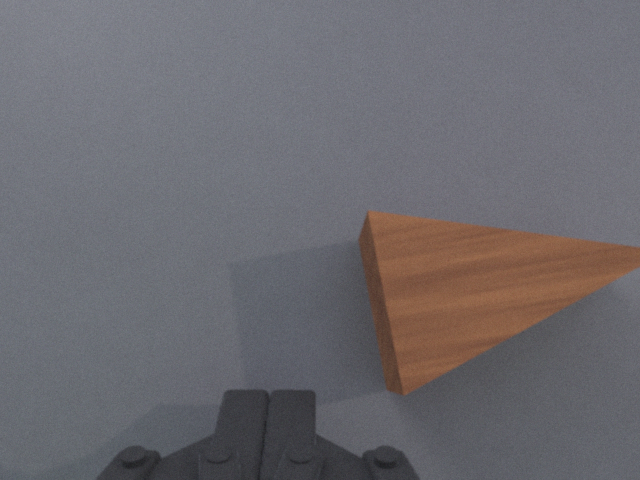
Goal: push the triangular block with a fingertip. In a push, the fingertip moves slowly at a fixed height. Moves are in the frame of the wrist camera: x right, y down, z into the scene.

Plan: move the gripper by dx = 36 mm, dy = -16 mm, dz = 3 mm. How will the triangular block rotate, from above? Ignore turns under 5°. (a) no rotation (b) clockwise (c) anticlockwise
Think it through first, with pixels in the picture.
The push goes from (270, 418) to (433, 342).
In the picture, it goes mostly right.
The center of mass is at (463, 292).
The push's line passes below the center of mass.
Pushing right, below the center of mass, turns it counterclockwise.
Answer: c

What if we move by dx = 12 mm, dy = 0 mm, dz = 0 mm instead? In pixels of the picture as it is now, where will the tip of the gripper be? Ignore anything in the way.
(325, 418)

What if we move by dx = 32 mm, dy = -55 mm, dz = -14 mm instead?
(431, 153)

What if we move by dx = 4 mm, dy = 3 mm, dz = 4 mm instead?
(290, 428)
